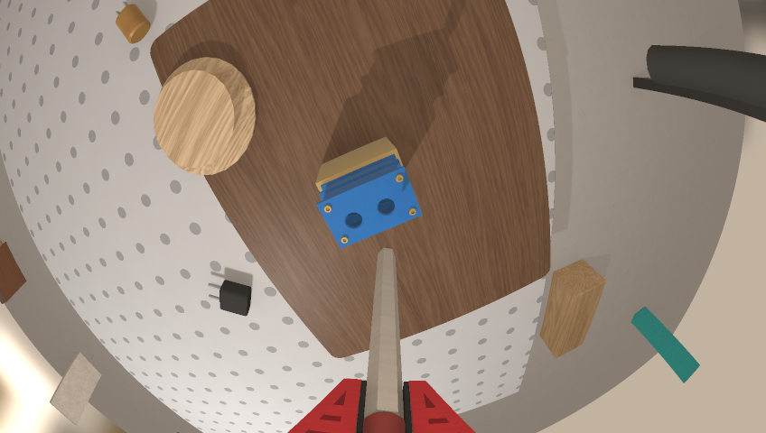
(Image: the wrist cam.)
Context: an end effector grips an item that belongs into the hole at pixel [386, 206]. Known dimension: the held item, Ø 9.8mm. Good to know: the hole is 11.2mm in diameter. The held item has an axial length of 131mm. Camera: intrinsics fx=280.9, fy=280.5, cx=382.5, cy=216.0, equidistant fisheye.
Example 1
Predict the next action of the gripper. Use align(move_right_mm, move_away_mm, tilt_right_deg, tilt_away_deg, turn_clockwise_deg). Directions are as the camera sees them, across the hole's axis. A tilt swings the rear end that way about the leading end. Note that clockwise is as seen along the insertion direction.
align(7.2, -14.5, 5, 12, 0)

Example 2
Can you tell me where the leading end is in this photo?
(386, 246)

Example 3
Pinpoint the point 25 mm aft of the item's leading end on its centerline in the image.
(386, 263)

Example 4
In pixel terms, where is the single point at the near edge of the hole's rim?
(384, 199)

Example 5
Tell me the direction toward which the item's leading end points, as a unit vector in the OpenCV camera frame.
[0.02, -0.26, 0.97]

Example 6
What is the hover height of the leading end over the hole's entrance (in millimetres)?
23.1

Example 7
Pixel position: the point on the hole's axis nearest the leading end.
(392, 222)

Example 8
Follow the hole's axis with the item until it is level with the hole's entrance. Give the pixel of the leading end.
(381, 228)
